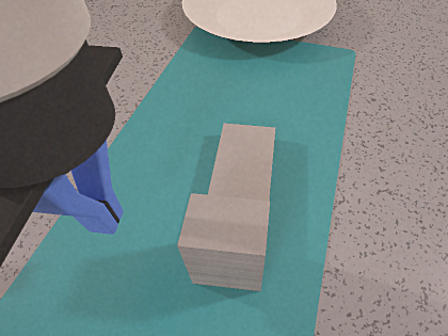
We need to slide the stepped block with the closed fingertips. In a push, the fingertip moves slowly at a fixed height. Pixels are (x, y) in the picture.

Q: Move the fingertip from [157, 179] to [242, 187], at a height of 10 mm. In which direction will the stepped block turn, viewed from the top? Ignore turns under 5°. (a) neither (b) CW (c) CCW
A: b
